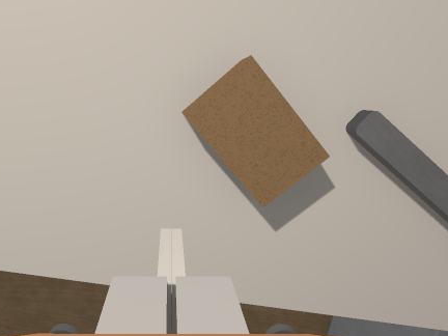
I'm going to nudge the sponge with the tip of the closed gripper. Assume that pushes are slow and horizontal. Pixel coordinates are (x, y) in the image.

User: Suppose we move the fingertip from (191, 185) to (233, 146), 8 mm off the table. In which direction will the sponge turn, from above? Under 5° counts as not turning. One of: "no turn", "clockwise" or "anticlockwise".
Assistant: no turn
